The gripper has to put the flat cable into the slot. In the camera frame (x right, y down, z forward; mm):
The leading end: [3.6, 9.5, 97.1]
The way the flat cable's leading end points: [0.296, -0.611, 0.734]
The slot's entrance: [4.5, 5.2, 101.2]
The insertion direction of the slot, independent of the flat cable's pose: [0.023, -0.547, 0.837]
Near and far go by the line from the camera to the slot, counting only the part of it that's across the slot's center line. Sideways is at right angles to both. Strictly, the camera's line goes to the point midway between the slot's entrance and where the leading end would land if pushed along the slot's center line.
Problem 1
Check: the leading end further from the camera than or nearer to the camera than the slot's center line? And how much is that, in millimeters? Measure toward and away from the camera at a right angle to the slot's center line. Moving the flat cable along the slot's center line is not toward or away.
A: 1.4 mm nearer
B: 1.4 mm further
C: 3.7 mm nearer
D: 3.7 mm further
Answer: B
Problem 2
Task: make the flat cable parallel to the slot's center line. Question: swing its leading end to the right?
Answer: no
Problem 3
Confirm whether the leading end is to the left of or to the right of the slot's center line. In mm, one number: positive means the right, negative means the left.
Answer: -0.7
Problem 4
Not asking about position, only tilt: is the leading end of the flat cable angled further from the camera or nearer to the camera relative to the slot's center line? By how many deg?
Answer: nearer, 6°
